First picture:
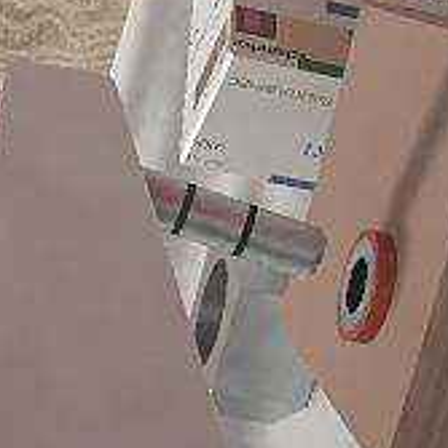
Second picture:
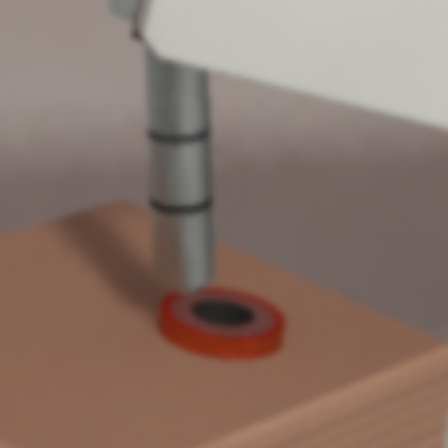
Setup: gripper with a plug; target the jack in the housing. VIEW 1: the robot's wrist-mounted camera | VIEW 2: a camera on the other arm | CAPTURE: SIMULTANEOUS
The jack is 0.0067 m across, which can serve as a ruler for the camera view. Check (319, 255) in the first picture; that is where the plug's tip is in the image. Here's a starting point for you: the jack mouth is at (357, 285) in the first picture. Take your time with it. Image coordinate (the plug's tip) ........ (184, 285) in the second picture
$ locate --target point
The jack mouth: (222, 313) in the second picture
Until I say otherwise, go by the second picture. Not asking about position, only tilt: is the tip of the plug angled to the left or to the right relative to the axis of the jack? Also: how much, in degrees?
right, 9 deg
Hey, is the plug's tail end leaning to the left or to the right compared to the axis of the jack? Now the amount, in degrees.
left, 9 deg
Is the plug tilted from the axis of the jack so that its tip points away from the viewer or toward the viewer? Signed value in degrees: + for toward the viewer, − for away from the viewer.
-1
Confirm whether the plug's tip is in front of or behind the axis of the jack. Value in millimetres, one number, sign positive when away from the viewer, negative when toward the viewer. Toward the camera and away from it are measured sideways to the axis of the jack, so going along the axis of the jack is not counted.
-3.1
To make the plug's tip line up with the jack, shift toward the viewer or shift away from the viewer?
away
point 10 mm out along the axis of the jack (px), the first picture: (273, 269)
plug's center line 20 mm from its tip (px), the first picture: (158, 200)
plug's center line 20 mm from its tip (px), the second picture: (178, 100)
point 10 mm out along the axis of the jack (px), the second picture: (235, 223)
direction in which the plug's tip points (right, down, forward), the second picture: [0.04, 0.95, 0.32]
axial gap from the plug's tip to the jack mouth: 3.8 mm
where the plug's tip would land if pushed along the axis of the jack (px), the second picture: (180, 319)
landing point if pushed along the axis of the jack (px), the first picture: (349, 261)
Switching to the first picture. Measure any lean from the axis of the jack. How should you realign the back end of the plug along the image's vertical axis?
Tilt it down
